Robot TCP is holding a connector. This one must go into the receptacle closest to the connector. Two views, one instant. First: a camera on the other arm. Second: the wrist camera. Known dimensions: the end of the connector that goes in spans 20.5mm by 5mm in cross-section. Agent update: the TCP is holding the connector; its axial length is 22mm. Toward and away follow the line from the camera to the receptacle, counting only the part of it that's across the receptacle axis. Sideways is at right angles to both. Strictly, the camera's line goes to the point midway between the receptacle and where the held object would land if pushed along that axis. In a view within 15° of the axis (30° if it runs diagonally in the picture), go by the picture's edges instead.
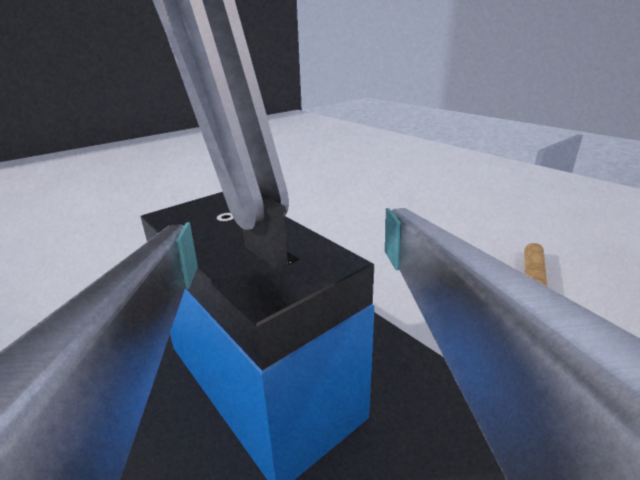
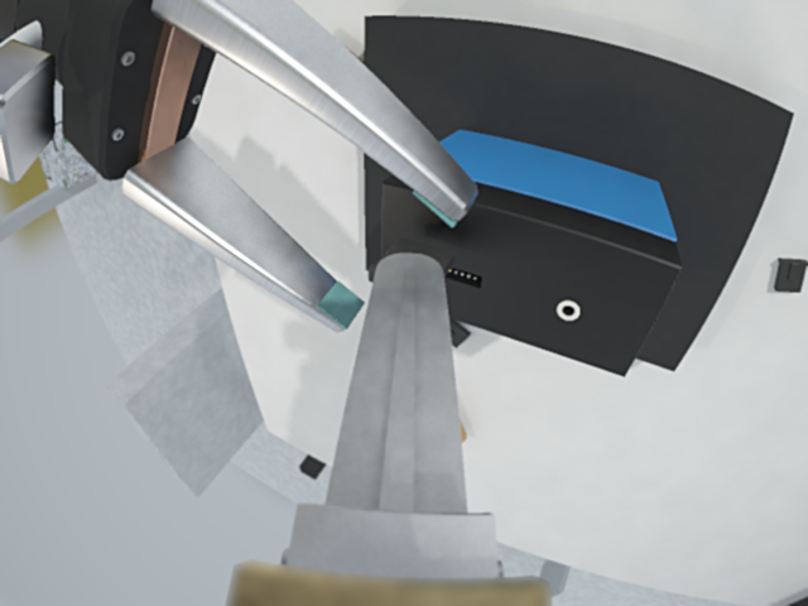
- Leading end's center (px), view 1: (265, 255)
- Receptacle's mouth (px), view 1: (278, 251)
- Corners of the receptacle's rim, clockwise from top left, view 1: (258, 244), (269, 240), (300, 259), (288, 264)
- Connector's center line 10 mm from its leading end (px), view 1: (262, 230)
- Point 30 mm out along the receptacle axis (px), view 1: (272, 180)
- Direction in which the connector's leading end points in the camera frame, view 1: [0.04, 0.89, 0.45]
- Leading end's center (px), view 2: (426, 250)
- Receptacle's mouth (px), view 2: (454, 274)
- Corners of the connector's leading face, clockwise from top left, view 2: (399, 237), (455, 252), (453, 264), (399, 249)
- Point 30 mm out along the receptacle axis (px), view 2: (421, 323)
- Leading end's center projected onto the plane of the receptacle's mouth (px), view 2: (434, 241)
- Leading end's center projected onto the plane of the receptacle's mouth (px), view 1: (267, 272)
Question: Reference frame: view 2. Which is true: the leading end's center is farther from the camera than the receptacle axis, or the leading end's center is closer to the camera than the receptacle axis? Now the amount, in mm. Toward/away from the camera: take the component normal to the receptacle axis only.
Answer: 6.3 mm closer
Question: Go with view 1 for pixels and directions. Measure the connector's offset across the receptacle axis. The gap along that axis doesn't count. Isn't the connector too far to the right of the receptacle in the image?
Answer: No
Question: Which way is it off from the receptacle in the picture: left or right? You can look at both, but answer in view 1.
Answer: Left
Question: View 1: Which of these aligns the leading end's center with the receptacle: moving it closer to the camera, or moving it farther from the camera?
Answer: Farther
